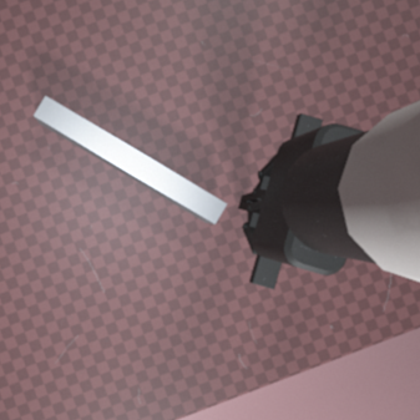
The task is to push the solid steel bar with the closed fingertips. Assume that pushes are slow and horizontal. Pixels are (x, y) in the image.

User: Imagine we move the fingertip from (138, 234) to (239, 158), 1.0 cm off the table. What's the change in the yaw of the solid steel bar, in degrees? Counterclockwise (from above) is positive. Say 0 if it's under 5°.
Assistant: 32
